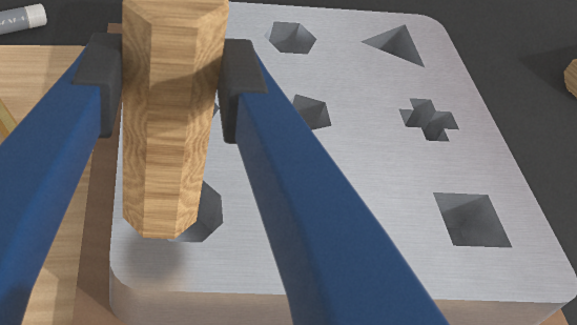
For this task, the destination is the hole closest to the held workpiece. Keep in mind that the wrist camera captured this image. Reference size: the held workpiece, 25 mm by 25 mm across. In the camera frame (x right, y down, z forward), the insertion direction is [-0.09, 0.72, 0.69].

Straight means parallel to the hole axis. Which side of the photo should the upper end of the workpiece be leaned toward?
The right.
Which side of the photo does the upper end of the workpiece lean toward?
The left.
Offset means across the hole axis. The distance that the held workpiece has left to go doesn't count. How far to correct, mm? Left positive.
-9 mm
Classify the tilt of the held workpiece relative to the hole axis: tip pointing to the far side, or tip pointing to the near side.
near side
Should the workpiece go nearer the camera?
No
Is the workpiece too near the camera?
Yes
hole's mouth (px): (185, 207)
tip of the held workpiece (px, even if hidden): (160, 207)
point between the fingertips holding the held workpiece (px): (171, 59)
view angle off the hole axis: 32 deg
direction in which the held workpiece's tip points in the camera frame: [-0.07, 0.74, 0.67]
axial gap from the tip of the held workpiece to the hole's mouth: 16 mm
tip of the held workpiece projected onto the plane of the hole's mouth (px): (157, 231)
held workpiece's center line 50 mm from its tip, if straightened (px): (172, 113)
